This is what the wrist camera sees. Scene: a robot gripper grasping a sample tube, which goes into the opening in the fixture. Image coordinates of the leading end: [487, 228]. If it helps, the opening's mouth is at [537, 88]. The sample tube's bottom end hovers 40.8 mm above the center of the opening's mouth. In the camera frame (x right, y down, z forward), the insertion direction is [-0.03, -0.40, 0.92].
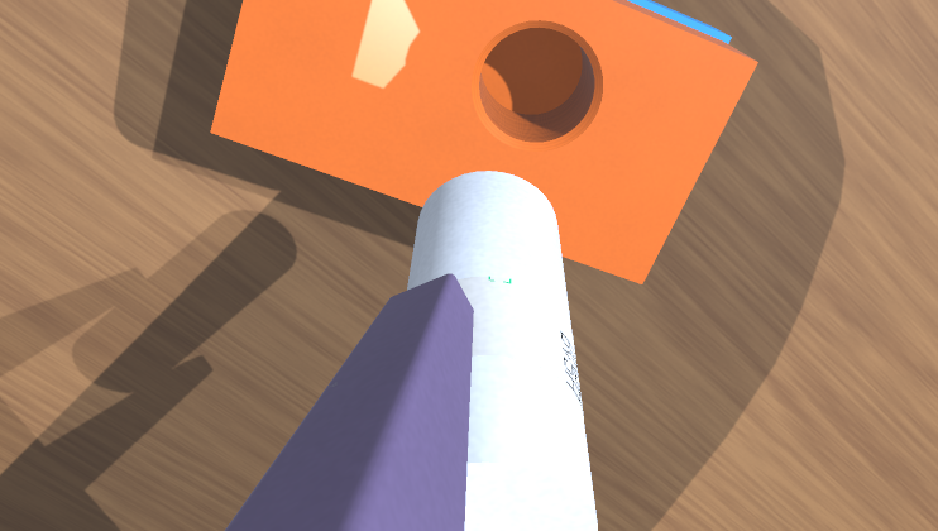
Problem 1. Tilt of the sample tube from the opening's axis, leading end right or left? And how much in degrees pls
1 deg right

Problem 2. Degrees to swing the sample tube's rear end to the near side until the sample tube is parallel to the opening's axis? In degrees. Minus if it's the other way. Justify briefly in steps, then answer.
If it were straight, the sample tube would be seen about 24° from end-on
It's seen about 33° from end-on
Its rear end leans 33 - 24 = 9° to the far side, so its leading end points to the near side
Answer: 9

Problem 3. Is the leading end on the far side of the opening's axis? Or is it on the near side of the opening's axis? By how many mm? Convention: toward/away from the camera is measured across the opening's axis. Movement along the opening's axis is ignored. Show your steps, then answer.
Leading end at [487, 228], opening at [537, 88]
Gap along the axis ≈ 40.8 mm
Pushed straight in, it lands at [488, 145]
Its miss has a component of 51.9 px to the far side
Scale that way ≈ 5.08 px/mm
Offset = 51.9 / 5.08 = 10.2 mm
Answer: 10.2 mm to the far side
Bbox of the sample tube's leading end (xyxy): [425, 173, 550, 279]
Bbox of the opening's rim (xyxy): [479, 28, 595, 144]
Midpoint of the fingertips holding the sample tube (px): [489, 401]
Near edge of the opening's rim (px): [532, 29]
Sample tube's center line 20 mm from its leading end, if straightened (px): [487, 295]
